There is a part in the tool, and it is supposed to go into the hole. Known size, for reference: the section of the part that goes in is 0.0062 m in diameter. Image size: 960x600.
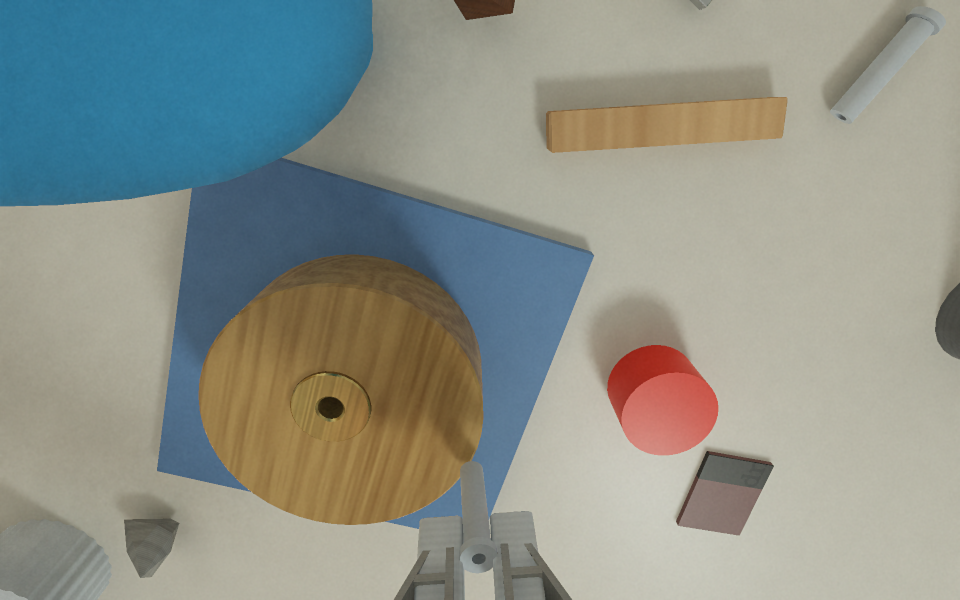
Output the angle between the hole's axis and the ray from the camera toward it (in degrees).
36 degrees

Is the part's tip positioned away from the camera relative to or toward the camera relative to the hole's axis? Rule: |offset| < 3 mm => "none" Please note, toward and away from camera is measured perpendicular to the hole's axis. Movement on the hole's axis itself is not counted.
Away

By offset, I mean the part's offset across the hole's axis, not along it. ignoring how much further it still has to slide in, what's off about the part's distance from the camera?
it's too far

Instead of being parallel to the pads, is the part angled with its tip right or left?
Left

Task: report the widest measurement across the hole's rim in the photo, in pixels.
26 px

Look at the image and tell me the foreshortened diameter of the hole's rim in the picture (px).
21 px

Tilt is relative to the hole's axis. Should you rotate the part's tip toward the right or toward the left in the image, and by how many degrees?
Toward the right, 3°

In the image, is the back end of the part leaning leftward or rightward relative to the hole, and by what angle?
Rightward, 3°

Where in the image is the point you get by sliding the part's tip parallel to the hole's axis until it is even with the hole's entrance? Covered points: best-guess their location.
(471,465)

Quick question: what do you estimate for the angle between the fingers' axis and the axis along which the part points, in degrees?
7 degrees

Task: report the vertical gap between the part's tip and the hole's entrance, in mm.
2.0 mm

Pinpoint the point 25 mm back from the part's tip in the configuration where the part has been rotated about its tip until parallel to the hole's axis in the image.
(471,544)

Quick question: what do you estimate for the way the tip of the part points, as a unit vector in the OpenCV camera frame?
[-0.08, -0.35, 0.93]

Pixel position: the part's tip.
(471,470)

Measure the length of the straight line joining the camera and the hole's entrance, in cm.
14.7 cm

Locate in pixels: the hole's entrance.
(330,409)
